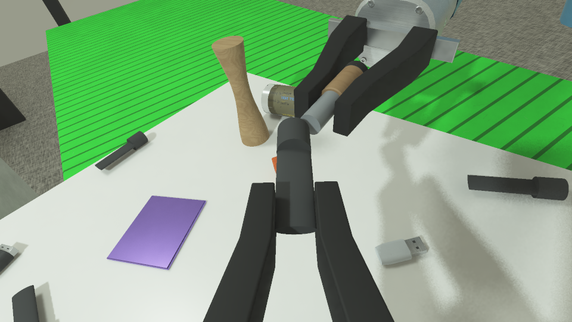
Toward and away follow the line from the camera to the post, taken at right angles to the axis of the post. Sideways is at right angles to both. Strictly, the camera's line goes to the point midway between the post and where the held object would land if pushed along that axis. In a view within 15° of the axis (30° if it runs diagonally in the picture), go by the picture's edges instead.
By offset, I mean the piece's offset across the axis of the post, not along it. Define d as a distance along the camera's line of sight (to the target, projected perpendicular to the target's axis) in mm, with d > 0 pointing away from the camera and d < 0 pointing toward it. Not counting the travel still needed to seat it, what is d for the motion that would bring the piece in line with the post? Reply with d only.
-5.0
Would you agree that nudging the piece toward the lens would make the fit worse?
No
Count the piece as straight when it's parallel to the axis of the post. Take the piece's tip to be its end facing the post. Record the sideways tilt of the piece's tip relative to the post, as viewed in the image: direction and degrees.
Left, 25°
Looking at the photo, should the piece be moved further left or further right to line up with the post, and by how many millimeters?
Further right, 4.4 mm
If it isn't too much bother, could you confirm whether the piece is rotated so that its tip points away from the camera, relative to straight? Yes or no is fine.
Yes
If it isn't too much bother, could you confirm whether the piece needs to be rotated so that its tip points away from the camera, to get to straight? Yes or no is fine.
No
